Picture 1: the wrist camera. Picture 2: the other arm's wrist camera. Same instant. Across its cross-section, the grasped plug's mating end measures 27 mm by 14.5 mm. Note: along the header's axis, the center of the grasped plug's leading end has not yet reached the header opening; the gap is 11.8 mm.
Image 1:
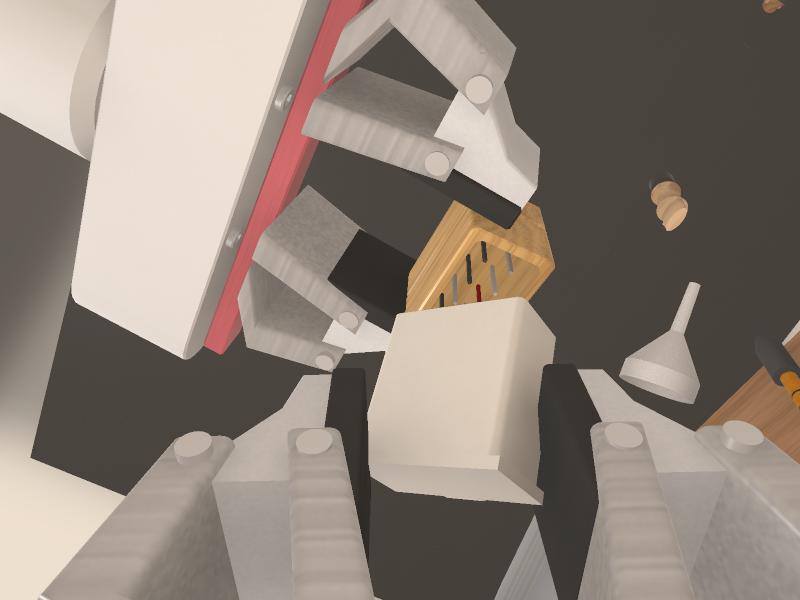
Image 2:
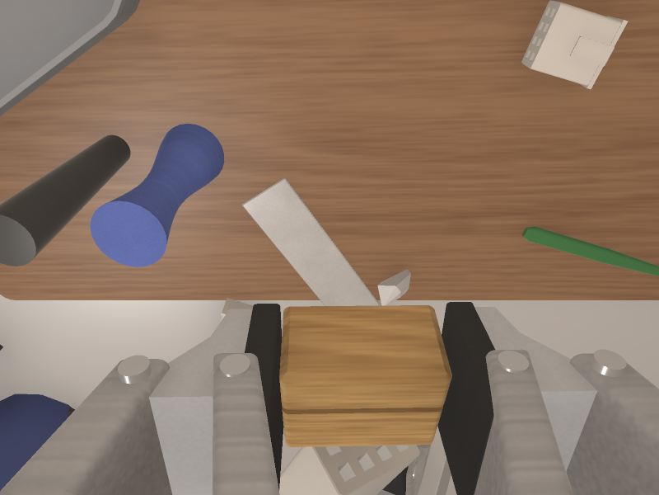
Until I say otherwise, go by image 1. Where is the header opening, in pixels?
(475, 303)
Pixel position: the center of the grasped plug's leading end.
(473, 325)
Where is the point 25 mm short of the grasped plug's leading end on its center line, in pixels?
(445, 456)
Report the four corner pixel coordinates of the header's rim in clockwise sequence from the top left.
(478, 238), (544, 268), (473, 358), (413, 334)
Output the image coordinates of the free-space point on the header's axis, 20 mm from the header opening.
(479, 372)
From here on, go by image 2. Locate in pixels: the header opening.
(356, 406)
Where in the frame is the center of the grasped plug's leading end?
(367, 445)
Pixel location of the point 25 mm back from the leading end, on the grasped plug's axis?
(324, 492)
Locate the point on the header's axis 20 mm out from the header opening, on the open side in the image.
(352, 452)
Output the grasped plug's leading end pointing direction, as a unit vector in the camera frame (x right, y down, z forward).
[0.41, -0.72, -0.55]
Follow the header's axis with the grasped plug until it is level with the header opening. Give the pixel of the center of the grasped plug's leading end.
(371, 417)
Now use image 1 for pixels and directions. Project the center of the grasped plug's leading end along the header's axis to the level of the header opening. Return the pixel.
(471, 287)
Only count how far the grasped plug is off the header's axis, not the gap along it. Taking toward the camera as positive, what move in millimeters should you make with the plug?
-4.0 mm
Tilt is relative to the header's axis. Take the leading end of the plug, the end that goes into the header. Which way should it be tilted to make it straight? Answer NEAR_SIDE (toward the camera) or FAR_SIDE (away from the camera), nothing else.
FAR_SIDE
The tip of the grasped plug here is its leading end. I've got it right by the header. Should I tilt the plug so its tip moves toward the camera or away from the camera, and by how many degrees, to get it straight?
Tip away from the camera, 20°
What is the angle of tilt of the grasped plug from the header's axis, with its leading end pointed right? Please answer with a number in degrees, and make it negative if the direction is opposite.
14
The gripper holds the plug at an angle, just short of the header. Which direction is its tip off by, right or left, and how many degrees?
Right, 14 degrees
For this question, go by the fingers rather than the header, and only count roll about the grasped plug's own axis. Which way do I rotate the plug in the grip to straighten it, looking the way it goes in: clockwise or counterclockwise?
clockwise
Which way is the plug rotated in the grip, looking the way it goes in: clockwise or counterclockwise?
counterclockwise
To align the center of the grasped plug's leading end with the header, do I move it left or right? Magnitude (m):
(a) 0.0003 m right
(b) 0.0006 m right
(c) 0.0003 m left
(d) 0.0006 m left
b
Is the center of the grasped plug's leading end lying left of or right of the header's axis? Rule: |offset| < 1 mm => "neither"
neither
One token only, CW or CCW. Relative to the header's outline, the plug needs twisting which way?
CCW
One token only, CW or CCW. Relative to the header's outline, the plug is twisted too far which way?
CW
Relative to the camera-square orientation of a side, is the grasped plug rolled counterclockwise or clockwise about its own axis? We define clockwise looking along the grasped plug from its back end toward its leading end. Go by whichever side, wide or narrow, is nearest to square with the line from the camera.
Counterclockwise
